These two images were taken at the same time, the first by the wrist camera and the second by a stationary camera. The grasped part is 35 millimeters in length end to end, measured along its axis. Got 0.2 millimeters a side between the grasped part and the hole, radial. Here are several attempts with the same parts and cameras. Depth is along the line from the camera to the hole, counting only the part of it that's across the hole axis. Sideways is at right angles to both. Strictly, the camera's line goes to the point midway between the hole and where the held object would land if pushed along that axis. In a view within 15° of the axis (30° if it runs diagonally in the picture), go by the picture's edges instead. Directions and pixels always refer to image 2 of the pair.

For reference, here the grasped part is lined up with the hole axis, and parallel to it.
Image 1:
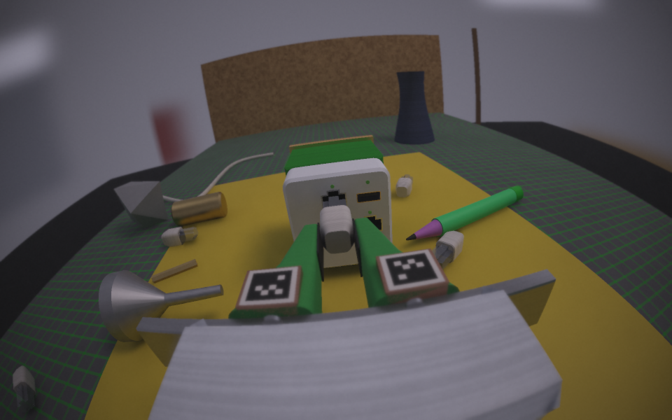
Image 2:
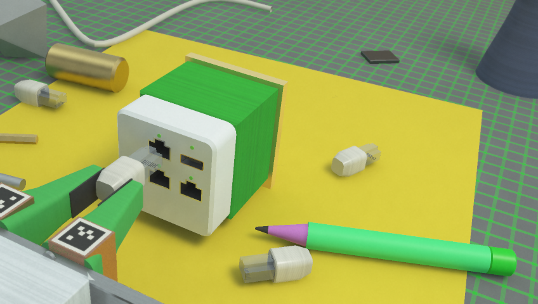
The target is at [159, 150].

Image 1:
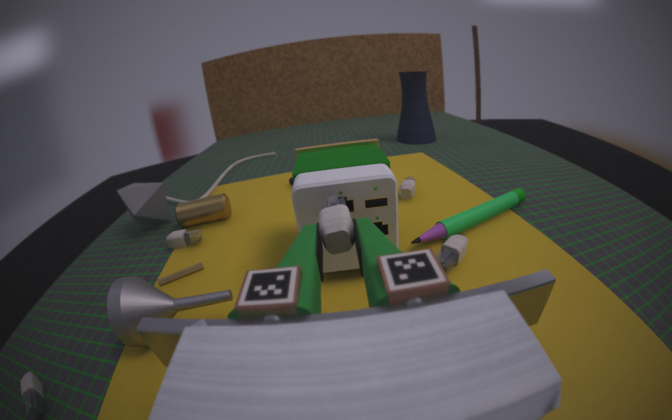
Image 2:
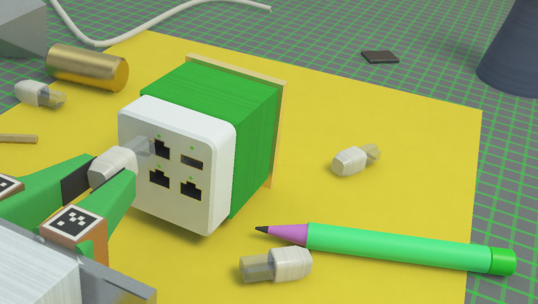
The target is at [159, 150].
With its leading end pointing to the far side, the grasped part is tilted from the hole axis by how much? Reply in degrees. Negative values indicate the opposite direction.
0
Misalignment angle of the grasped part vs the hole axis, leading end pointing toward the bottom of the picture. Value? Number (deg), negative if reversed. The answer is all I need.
0
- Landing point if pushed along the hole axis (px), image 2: [152, 140]
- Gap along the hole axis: 6 mm

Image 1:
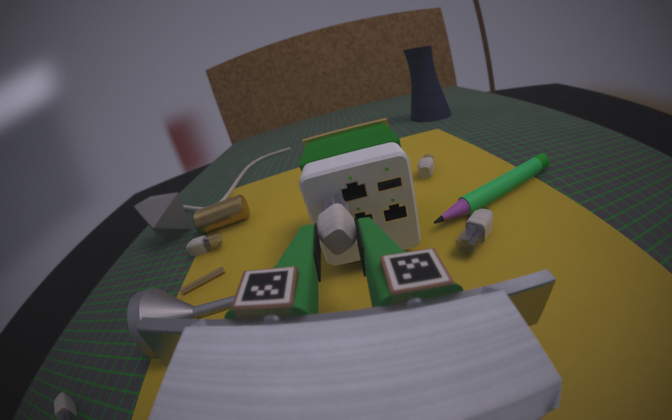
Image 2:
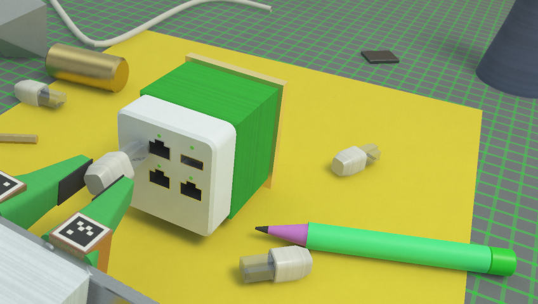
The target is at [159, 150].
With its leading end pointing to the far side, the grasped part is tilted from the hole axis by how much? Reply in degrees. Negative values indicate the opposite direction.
+3
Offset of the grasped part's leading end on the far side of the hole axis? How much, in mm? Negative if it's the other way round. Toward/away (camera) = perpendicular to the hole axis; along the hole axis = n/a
+10
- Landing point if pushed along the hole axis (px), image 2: [140, 149]
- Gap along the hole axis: 2 mm
